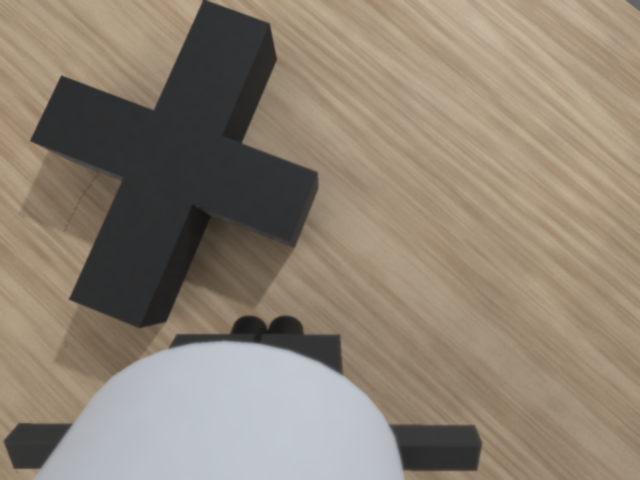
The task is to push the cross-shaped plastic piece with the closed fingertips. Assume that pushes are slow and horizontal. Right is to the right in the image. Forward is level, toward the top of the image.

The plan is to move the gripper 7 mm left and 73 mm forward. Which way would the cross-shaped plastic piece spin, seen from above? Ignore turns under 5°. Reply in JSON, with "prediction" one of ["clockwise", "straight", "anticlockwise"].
{"prediction": "anticlockwise"}

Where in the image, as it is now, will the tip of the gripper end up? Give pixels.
[251, 120]

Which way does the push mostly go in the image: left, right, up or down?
up

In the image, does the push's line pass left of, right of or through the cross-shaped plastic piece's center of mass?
Right of it

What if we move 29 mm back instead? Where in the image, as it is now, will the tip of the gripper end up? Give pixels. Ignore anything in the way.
[267, 424]

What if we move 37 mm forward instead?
[270, 222]

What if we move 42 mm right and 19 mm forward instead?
[396, 274]

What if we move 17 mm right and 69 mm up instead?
[319, 380]
